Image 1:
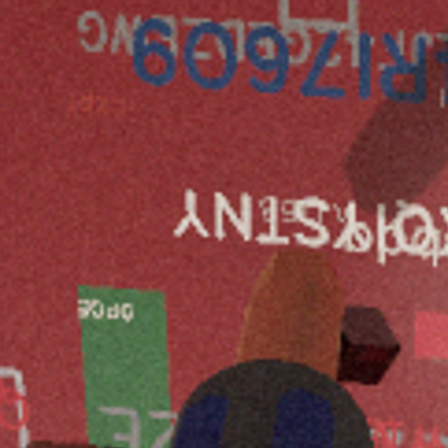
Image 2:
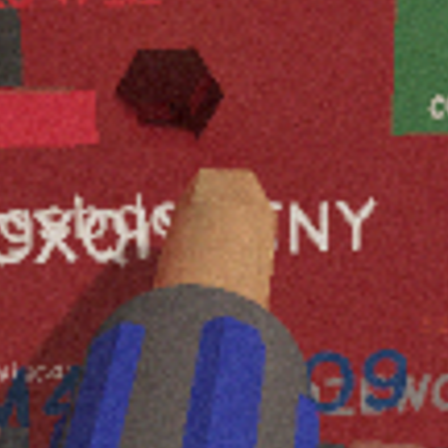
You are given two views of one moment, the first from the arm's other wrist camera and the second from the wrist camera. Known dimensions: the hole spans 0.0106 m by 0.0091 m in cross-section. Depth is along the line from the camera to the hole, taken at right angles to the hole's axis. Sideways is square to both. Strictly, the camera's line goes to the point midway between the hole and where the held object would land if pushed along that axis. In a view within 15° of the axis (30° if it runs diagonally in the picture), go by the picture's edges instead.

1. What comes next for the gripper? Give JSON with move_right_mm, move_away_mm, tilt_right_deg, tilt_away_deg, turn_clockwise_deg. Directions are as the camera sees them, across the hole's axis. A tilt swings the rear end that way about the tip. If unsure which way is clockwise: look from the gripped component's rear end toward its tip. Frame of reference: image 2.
{"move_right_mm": -2.5, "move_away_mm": -9.6, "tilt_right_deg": 8, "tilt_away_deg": 3, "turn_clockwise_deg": -2}
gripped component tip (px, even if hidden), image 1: (299, 286)
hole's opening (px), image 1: (354, 344)
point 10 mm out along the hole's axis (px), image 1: (336, 379)
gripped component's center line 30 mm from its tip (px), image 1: (280, 407)
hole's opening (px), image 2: (168, 96)
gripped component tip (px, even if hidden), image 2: (225, 210)
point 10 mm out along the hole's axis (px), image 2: (176, 133)
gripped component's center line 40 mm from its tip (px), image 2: (193, 395)
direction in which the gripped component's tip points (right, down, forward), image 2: [-0.01, -0.48, 0.88]
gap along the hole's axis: 6.8 mm
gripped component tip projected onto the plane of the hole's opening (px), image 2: (218, 184)
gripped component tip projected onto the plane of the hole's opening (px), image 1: (313, 264)
